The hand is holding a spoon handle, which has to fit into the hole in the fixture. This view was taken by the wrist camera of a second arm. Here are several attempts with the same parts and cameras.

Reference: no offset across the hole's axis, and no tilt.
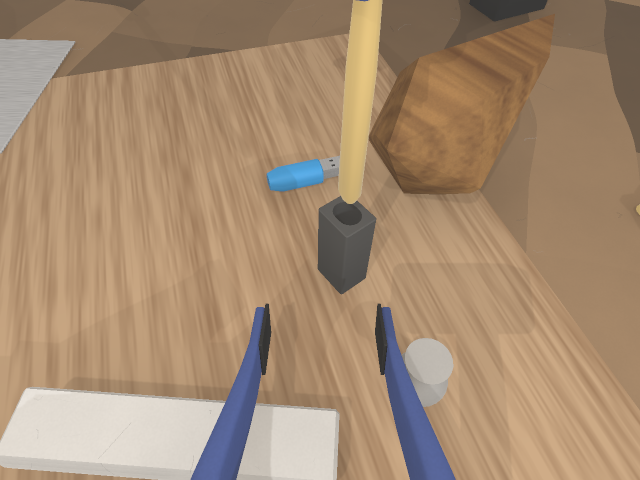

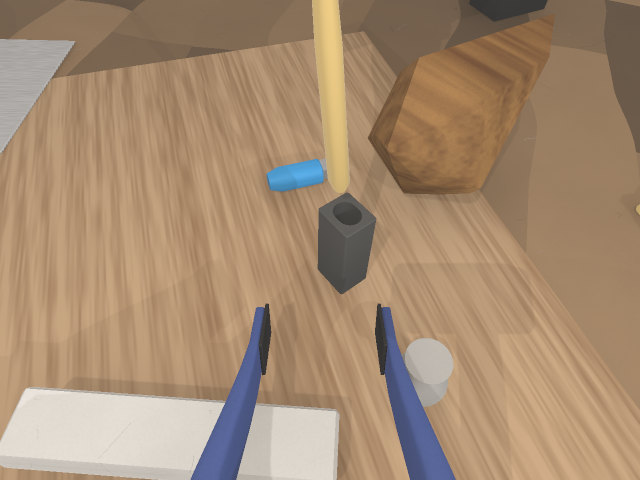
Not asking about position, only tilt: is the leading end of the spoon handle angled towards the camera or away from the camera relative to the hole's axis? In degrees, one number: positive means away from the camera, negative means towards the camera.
-7.0

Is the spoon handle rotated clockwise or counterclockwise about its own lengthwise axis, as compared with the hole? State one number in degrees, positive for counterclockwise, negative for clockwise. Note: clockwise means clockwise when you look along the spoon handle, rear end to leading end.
-6.1

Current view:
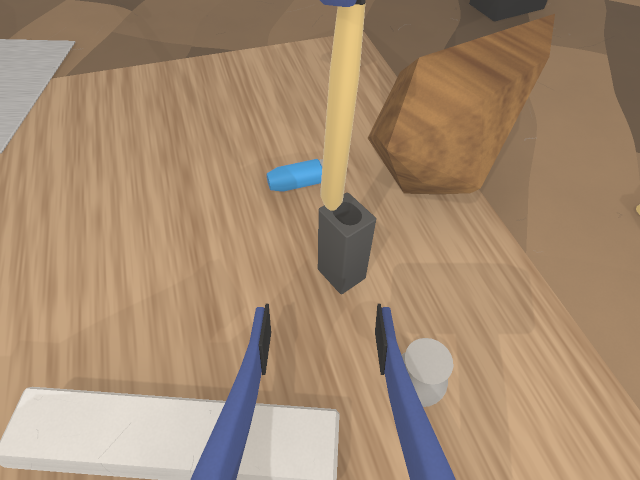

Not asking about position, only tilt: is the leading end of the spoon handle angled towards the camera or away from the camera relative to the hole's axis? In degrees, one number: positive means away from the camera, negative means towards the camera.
-4.1

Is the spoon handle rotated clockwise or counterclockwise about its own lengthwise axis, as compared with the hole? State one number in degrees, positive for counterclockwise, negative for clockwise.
-2.2

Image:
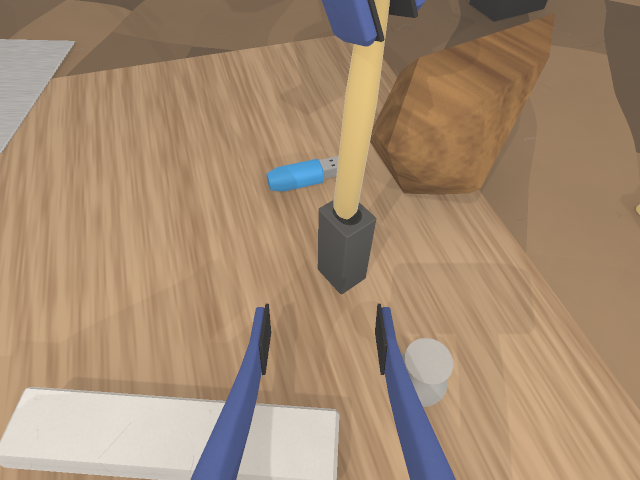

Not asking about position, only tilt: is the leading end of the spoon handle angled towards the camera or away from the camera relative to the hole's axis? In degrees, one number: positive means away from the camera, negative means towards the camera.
1.0

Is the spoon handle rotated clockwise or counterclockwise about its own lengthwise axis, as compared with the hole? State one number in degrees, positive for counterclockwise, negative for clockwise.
23.9

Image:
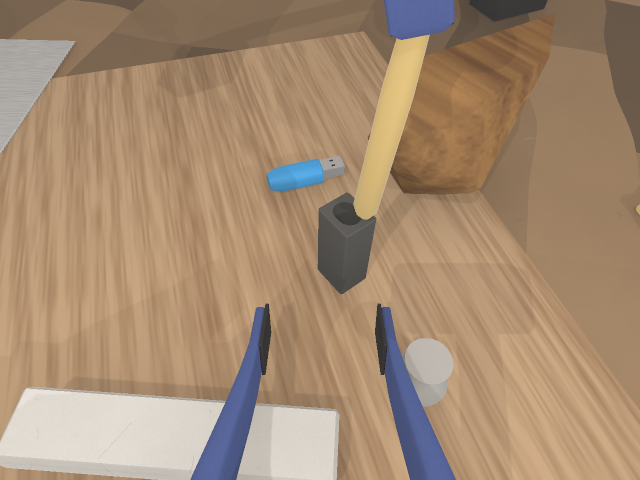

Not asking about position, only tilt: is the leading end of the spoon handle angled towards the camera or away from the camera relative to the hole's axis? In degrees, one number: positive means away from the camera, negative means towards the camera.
-0.8

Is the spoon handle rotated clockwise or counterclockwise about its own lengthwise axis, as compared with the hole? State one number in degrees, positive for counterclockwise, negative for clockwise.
15.8

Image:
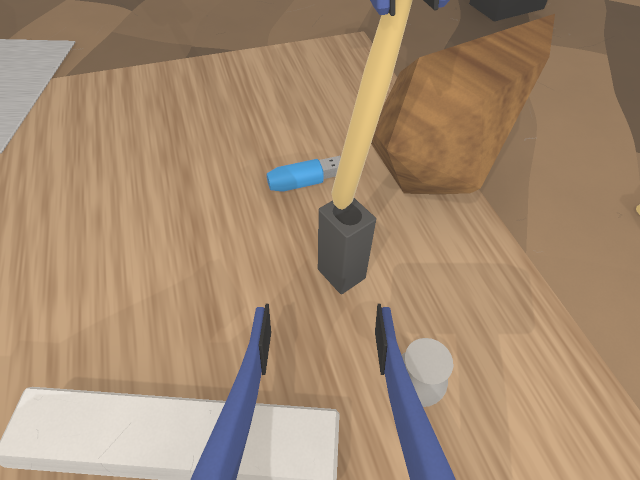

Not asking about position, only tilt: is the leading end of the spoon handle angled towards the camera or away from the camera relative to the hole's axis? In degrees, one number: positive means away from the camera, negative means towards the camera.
-8.4

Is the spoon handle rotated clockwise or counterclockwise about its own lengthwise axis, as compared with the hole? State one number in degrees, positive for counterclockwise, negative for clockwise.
-2.5

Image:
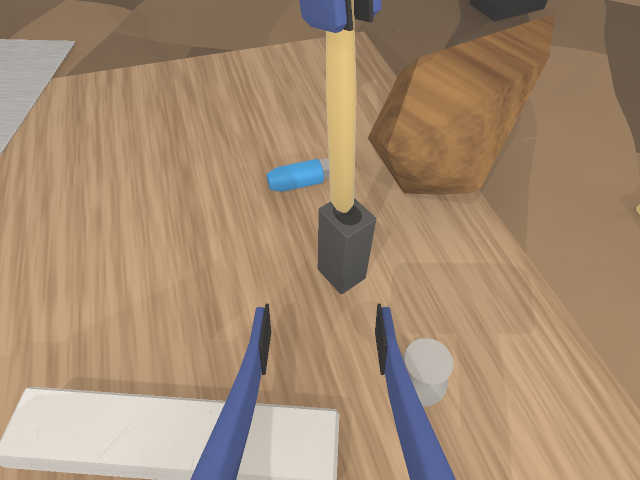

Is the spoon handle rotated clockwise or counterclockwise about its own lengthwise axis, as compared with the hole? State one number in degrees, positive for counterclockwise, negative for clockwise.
16.0

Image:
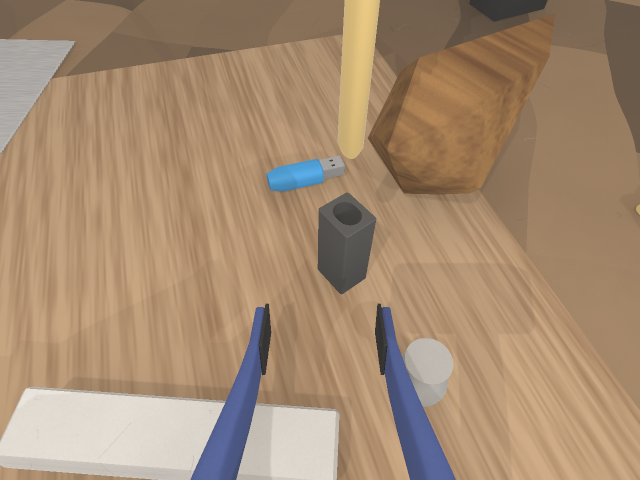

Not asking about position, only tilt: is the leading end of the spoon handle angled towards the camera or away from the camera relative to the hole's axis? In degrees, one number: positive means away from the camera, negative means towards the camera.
-0.1

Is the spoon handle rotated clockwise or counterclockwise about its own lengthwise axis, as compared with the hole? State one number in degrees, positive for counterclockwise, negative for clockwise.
0.3
